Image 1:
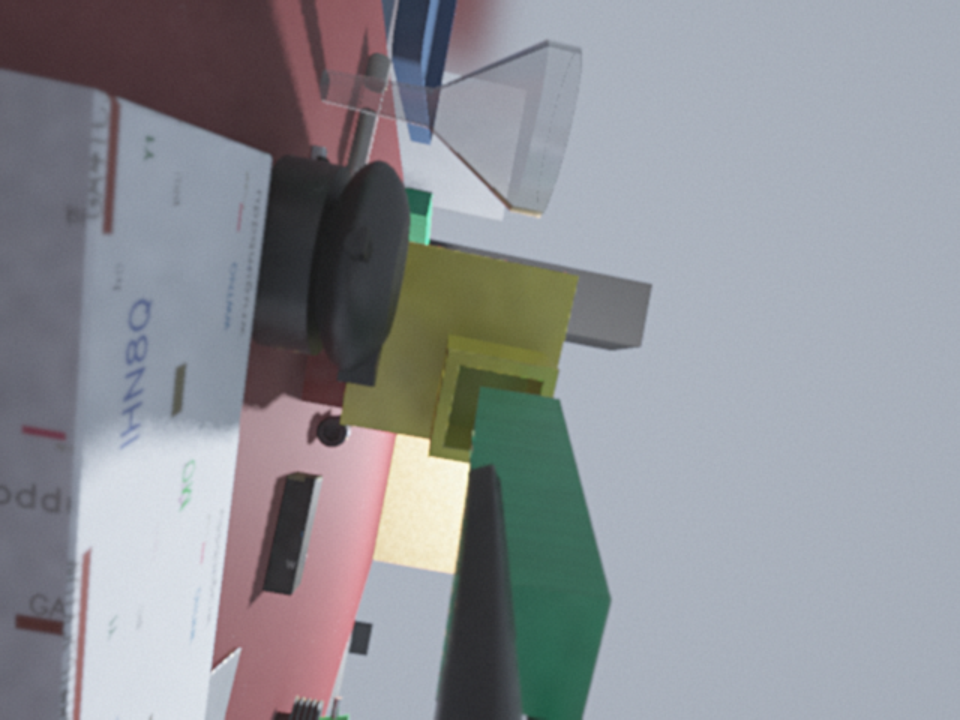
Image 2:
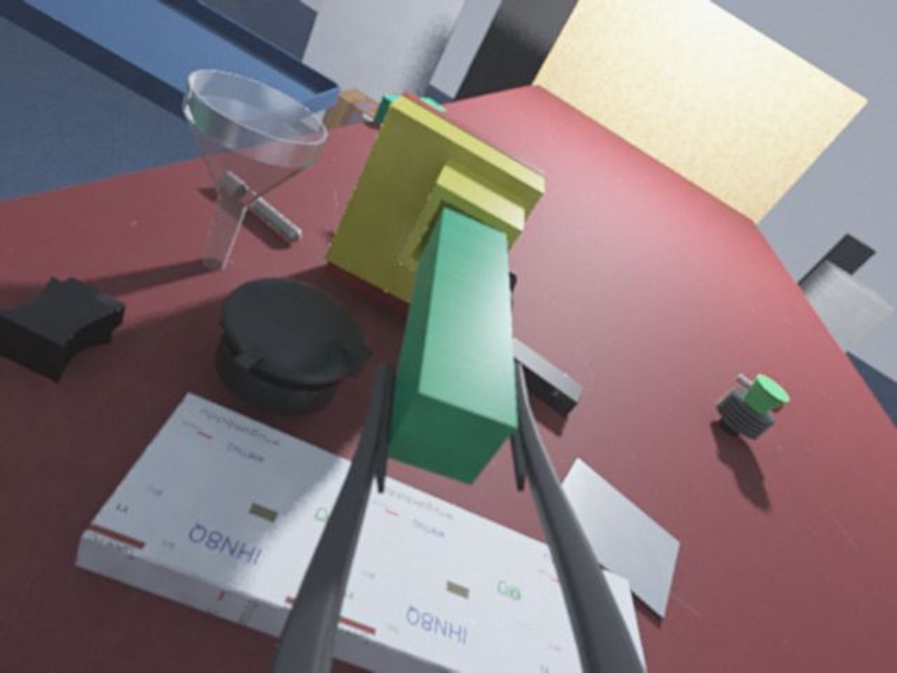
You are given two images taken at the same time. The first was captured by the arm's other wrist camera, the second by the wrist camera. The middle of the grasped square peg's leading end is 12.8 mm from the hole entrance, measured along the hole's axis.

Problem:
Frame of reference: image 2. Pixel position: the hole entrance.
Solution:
(457, 247)

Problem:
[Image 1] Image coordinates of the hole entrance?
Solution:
(492, 414)

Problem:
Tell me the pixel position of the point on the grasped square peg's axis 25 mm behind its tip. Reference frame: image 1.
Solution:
(514, 466)

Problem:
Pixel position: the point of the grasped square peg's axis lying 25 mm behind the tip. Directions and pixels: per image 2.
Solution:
(458, 287)

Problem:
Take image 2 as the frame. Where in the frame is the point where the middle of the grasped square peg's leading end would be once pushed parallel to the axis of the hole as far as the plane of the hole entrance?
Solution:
(464, 235)

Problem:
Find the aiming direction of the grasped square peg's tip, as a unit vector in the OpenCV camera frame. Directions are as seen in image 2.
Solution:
[0.07, -0.62, 0.78]

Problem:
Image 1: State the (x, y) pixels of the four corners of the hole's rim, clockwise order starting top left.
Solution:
(459, 365), (543, 381), (525, 461), (443, 446)

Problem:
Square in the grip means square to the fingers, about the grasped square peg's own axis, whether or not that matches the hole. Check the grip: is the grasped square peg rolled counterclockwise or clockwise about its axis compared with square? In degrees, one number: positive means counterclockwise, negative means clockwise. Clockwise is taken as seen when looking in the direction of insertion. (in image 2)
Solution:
-25

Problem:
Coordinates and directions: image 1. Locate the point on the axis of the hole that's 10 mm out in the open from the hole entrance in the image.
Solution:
(495, 422)

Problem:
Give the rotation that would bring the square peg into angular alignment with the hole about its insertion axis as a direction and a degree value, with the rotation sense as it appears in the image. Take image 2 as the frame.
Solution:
clockwise 3 deg

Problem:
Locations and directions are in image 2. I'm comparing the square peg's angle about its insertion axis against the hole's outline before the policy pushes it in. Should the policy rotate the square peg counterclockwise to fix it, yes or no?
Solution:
No.

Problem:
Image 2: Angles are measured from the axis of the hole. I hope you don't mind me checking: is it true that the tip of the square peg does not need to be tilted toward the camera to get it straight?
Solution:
Yes

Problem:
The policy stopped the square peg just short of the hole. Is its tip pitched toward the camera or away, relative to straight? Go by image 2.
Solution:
Its tip is pitched toward the camera.

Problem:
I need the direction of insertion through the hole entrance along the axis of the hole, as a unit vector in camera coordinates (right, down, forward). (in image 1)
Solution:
[-0.03, -0.18, 0.98]

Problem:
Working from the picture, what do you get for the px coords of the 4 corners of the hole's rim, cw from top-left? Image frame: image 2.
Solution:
(442, 199), (505, 235), (470, 290), (410, 258)

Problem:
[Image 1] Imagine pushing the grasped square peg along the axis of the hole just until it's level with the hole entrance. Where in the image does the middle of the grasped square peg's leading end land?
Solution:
(509, 418)

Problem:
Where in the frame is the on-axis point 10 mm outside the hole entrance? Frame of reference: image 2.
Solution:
(453, 257)

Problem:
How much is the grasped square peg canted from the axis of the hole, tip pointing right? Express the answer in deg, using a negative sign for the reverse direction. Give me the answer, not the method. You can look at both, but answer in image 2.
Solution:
-6

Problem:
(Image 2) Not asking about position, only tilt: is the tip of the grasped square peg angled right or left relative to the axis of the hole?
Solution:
Left

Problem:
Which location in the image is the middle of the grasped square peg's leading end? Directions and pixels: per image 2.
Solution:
(461, 248)

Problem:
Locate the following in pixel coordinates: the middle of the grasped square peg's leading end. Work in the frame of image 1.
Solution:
(513, 429)

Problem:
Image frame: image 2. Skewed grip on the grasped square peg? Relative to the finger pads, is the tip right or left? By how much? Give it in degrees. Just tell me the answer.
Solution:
4° right

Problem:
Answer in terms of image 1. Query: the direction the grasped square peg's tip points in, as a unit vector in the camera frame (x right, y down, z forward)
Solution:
[0.06, -0.28, 0.96]

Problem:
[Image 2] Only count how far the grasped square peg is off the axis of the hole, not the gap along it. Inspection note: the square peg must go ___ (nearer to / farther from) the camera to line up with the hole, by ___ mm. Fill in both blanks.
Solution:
Farther from, 5 mm

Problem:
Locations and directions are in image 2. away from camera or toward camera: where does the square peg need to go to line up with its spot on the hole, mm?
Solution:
away from camera, 5 mm
